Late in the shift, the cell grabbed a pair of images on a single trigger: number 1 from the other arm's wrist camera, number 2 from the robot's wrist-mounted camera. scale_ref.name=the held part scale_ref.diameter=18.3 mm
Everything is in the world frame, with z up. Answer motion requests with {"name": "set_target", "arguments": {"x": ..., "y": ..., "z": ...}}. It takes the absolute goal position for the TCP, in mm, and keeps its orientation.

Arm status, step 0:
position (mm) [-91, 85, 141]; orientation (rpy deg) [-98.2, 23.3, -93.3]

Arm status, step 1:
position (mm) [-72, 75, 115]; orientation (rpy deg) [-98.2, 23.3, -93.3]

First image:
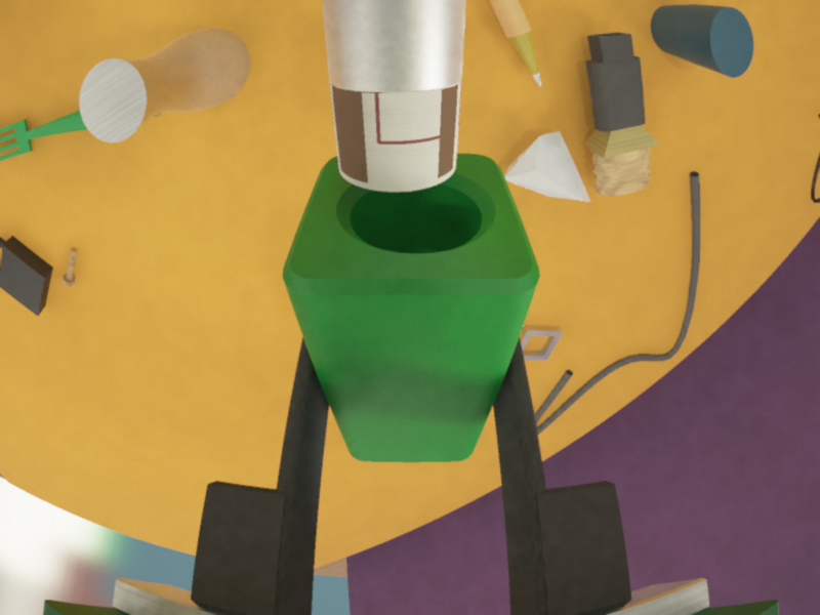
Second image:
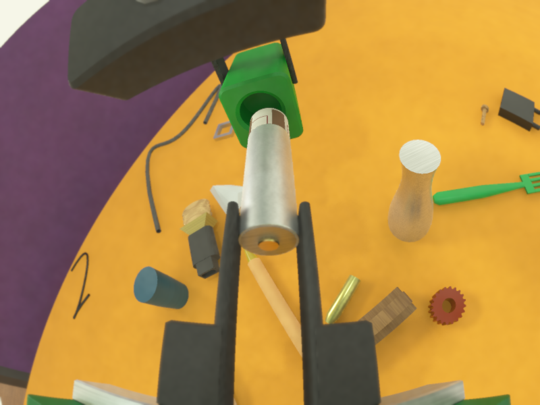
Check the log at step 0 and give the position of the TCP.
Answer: [-91, 85, 141]
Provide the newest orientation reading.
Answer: [-98.2, 23.3, -93.3]
